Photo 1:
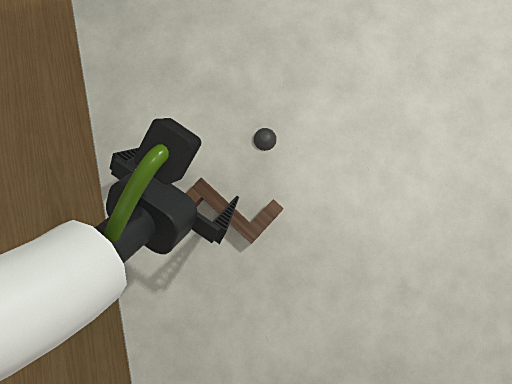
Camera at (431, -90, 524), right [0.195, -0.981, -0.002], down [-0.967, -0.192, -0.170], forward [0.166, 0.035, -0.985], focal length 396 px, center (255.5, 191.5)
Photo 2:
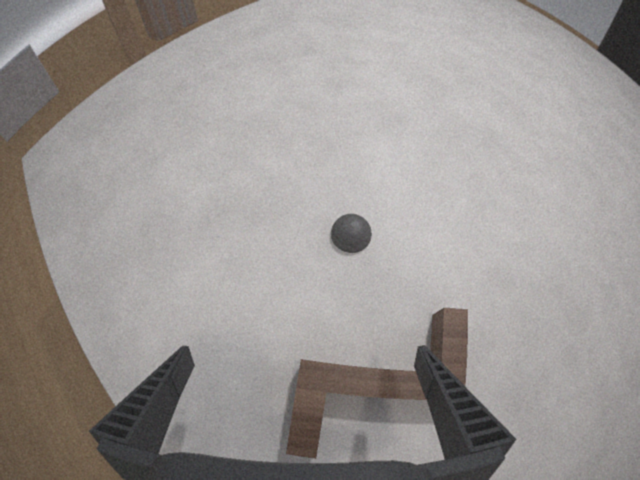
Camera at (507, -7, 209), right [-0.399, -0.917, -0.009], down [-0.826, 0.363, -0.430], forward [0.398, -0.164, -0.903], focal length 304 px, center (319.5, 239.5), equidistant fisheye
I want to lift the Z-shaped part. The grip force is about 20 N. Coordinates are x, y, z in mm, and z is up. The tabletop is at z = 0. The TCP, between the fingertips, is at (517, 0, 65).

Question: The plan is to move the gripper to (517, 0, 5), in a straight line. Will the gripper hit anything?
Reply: Yes

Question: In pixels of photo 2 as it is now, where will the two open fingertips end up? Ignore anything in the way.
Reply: (227, 362) and (389, 362)

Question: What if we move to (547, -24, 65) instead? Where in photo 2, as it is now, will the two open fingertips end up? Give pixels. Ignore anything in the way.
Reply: (215, 286) and (426, 283)

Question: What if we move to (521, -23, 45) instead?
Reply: (240, 338) and (436, 332)
